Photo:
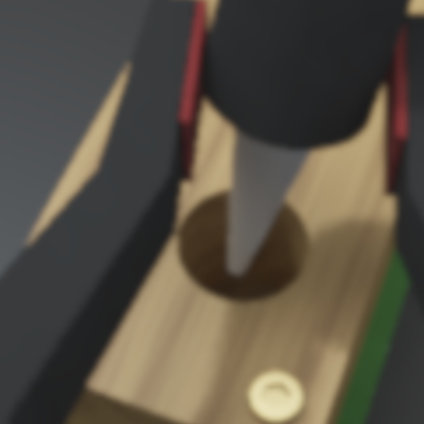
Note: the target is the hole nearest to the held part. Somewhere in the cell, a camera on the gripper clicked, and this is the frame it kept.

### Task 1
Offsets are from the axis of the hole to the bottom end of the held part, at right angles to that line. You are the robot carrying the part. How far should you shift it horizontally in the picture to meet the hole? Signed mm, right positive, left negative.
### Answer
+0.7 mm

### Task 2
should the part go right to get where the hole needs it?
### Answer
yes

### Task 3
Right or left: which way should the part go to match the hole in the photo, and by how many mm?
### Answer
Right, 0.7 mm

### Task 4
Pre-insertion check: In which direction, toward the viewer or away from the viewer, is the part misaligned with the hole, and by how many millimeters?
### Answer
Toward the viewer, 4.0 mm

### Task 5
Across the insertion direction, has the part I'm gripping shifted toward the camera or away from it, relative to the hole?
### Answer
It has shifted toward the camera.

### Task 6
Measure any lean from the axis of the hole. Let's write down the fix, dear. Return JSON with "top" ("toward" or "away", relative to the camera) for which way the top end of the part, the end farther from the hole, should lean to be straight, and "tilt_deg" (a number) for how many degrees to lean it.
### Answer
{"top": "toward", "tilt_deg": 15.7}

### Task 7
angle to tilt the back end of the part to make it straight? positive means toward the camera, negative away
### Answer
+15.7°

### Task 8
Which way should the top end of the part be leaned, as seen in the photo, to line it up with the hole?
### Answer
Left

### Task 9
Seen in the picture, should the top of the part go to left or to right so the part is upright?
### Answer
left
